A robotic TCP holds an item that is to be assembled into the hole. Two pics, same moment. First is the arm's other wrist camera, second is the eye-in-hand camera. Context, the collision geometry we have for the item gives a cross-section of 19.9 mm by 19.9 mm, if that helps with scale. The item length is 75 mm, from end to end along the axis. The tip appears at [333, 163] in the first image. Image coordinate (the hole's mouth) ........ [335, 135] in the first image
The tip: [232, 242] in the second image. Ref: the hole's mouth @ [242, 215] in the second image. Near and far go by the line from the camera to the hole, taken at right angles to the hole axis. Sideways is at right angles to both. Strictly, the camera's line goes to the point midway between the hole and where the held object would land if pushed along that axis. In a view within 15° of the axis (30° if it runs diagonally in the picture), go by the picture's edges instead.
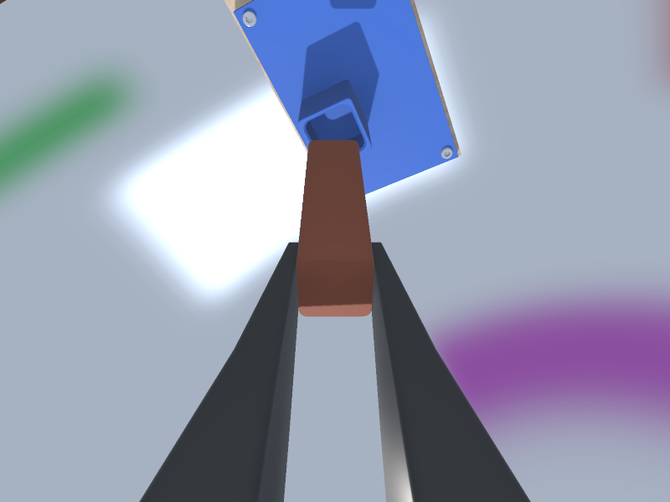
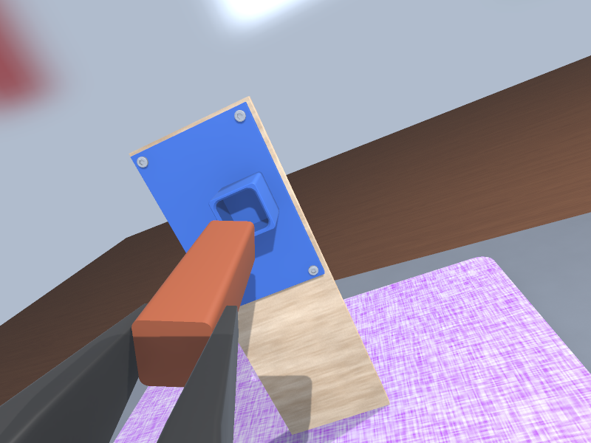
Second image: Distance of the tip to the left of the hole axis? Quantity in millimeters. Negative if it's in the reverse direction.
-1.8
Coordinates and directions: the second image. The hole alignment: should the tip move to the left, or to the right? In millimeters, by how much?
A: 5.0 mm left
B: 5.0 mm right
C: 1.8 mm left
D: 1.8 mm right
C
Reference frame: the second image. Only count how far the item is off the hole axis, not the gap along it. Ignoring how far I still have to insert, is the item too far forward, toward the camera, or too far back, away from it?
It's too far back.
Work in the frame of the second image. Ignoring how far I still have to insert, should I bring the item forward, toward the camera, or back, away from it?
I should bring it forward.
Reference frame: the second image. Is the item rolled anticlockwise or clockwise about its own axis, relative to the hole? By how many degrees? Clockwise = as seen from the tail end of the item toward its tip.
clockwise, 25°
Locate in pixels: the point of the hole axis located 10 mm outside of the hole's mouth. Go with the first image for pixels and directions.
[335, 144]
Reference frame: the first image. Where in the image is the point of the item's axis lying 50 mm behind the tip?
[334, 234]
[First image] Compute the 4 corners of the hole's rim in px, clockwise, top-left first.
[302, 124], [347, 103], [367, 146], [324, 165]
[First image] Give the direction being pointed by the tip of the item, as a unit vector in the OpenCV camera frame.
[-0.01, -0.61, 0.80]
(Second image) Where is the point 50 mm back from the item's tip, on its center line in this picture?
[201, 302]
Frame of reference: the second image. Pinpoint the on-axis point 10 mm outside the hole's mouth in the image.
[238, 221]
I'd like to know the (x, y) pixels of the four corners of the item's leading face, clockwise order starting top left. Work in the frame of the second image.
[208, 220], [254, 221], [255, 263], [210, 262]
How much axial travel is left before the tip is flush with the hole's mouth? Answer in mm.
33.2 mm
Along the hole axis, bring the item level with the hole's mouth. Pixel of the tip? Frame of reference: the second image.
[244, 218]
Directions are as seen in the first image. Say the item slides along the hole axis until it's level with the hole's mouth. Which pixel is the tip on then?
[333, 132]
